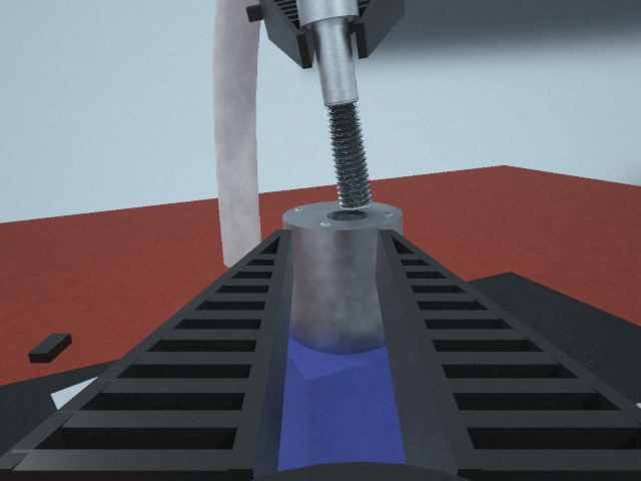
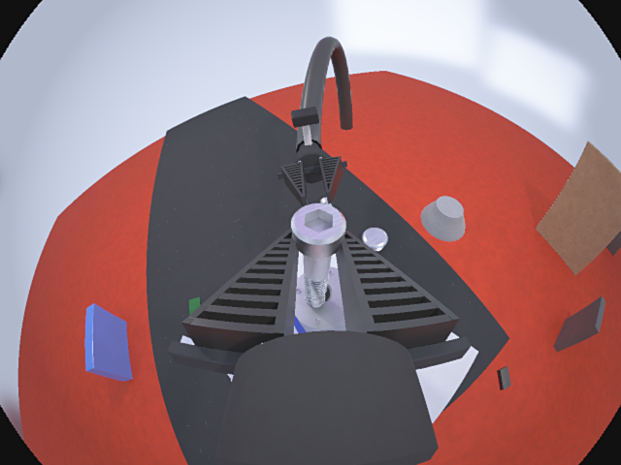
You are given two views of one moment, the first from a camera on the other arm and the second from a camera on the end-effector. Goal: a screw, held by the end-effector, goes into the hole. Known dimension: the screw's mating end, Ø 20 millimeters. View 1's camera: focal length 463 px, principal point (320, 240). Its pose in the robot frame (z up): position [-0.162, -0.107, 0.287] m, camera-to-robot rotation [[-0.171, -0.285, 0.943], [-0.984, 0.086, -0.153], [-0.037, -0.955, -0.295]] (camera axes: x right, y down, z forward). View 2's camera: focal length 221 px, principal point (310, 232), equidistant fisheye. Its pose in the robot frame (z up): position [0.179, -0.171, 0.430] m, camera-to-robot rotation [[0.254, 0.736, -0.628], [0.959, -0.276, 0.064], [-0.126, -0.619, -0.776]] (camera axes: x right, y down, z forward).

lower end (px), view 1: (356, 206)
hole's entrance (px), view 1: (347, 215)
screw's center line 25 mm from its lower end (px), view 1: (350, 164)
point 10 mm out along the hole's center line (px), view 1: (347, 198)
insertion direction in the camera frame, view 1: [0.04, 0.95, 0.30]
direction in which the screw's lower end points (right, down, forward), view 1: [0.16, 0.94, 0.29]
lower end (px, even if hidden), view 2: (315, 298)
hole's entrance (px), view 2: (320, 292)
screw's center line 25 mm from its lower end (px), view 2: (315, 288)
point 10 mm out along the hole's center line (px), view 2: (319, 288)
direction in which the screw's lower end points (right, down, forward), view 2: [0.00, 0.63, 0.78]
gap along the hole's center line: 3.3 mm
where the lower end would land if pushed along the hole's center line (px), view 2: (315, 300)
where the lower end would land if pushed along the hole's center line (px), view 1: (356, 211)
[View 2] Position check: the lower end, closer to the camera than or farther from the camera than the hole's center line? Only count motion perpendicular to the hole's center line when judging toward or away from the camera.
closer
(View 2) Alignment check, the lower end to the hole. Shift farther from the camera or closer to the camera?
farther
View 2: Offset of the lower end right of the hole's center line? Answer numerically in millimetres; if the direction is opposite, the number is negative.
-6.5
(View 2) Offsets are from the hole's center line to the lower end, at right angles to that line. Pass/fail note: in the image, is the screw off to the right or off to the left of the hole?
Off to the left
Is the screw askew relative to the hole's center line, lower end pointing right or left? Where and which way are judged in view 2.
left
